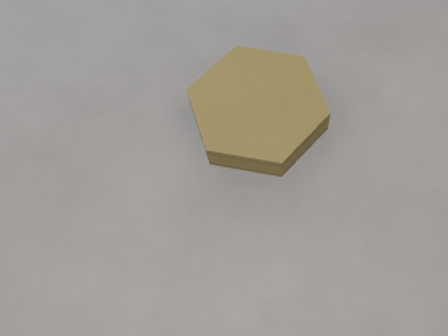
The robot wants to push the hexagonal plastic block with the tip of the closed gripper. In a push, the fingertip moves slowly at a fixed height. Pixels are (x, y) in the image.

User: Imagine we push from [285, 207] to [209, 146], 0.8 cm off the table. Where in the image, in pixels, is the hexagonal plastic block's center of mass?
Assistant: [258, 109]

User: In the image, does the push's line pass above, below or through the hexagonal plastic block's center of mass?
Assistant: Below it

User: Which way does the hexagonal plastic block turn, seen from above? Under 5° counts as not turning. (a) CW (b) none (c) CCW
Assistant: a
